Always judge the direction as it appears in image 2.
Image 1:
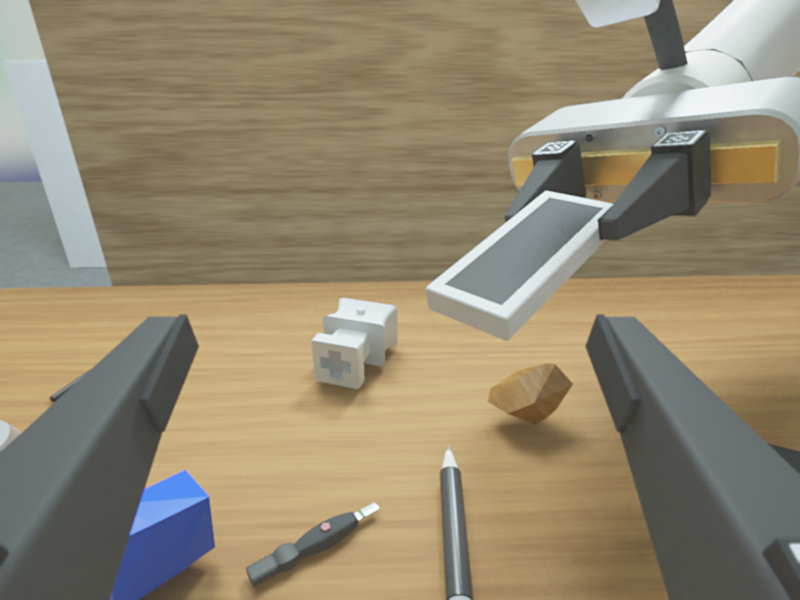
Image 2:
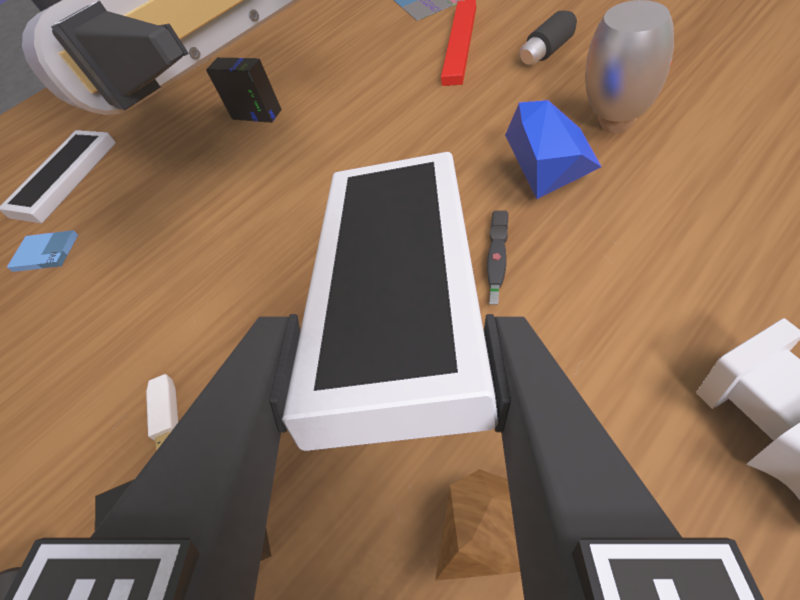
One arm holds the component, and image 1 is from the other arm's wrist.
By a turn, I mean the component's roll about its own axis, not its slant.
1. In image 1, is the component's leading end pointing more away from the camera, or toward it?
Toward
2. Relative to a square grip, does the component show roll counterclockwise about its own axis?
Yes
